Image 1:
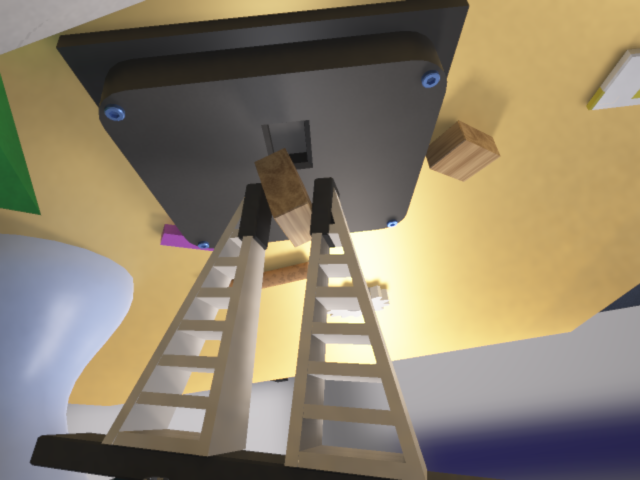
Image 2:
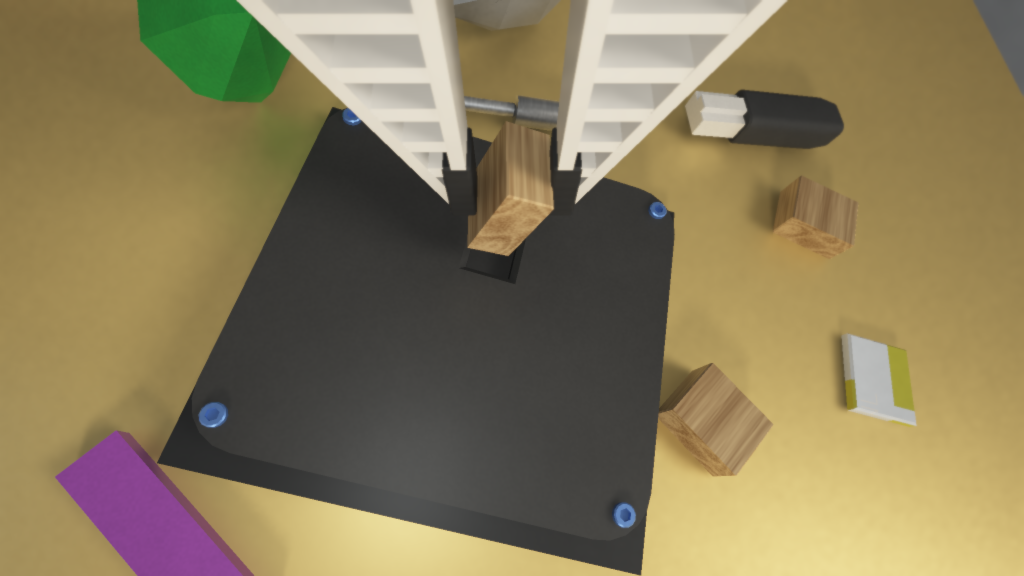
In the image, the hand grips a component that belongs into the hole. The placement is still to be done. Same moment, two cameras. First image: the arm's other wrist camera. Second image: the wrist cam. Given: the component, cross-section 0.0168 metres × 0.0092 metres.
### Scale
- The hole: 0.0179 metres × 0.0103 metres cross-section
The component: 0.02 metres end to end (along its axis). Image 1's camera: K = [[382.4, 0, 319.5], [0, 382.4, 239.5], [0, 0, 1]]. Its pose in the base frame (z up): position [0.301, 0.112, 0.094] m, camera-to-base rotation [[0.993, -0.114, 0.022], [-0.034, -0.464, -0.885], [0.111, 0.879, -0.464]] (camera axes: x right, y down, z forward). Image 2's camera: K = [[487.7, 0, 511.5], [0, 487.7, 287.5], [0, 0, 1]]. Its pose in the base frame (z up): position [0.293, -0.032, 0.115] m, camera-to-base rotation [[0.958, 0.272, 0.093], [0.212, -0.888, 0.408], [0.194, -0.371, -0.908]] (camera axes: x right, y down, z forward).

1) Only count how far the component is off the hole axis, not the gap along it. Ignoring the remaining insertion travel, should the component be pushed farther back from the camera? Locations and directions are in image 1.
No.
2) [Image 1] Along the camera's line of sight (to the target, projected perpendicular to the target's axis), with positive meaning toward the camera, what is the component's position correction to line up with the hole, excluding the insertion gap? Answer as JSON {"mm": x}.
{"mm": 1.0}
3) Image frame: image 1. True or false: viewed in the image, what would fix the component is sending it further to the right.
True
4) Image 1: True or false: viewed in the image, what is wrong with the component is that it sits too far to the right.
False
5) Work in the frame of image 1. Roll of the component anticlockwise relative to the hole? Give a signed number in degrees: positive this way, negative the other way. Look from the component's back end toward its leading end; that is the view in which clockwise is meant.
13
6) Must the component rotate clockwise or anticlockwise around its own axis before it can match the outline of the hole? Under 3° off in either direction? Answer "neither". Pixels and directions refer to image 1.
Clockwise
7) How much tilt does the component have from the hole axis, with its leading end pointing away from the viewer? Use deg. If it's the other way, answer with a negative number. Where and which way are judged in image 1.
6
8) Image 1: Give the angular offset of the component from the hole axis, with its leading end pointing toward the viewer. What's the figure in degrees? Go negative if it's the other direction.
-6
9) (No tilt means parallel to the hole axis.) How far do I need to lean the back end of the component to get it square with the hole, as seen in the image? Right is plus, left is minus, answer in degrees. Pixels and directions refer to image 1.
-13°
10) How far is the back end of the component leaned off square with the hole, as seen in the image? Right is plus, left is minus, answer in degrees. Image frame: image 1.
13°
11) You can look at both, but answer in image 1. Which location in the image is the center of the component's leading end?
[280, 172]
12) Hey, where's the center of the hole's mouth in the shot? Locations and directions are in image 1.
[289, 148]
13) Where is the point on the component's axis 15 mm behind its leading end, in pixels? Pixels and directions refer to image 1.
[295, 212]
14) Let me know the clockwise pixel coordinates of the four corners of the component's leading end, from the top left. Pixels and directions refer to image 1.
[253, 161], [284, 146], [303, 183], [275, 195]
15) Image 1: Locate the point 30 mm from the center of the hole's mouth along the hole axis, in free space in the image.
[297, 236]
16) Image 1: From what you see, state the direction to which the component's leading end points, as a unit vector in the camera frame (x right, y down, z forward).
[-0.33, -0.79, 0.52]
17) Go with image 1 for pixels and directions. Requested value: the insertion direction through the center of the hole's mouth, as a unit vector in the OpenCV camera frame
[-0.11, -0.88, 0.46]
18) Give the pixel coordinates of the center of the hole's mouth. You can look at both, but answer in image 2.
[497, 236]
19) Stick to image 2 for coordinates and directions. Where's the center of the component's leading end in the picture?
[488, 218]
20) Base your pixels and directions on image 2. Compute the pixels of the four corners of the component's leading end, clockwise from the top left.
[468, 180], [507, 190], [507, 256], [466, 248]
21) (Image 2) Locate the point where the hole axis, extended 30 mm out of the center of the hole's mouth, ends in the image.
[525, 157]
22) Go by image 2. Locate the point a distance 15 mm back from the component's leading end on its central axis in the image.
[517, 179]
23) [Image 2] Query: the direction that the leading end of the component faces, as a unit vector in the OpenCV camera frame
[-0.42, 0.37, 0.83]
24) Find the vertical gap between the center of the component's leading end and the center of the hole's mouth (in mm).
8.1 mm
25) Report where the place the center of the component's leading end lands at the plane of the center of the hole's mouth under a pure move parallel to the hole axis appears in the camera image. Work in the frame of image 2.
[482, 235]
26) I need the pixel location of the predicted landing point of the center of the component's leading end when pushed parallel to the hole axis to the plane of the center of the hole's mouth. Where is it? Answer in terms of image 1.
[278, 151]
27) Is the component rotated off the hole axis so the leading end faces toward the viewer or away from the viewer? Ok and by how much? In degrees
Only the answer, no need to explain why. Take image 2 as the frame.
Toward, 5°
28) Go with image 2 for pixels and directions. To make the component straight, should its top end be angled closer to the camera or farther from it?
It should be angled closer to the camera.
